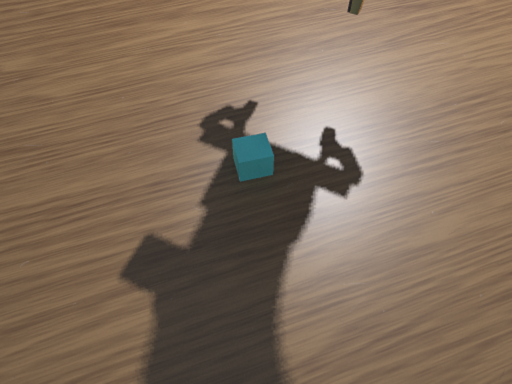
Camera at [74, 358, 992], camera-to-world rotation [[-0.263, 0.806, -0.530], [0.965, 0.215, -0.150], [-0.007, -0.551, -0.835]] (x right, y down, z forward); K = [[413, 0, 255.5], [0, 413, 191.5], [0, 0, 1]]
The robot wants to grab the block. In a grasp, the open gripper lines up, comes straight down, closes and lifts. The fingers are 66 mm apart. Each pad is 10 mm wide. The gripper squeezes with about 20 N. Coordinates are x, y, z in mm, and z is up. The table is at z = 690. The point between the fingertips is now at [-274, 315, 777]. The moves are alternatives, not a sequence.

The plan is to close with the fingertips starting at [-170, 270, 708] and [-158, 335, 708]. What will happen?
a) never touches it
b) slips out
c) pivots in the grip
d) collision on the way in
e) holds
b

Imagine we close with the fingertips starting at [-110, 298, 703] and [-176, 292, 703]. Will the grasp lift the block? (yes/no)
yes

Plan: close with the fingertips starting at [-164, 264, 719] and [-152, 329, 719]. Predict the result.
The fingers miss it, and close on air.

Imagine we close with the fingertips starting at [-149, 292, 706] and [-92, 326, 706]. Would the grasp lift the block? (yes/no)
no

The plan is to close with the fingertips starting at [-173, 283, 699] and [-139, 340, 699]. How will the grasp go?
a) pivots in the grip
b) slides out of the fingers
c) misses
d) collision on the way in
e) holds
b

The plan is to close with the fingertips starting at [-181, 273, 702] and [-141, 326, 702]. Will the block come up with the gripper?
No.

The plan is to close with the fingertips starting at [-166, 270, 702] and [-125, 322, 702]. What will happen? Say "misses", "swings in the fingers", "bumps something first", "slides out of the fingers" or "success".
success

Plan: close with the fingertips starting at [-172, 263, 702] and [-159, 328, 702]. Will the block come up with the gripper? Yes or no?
No
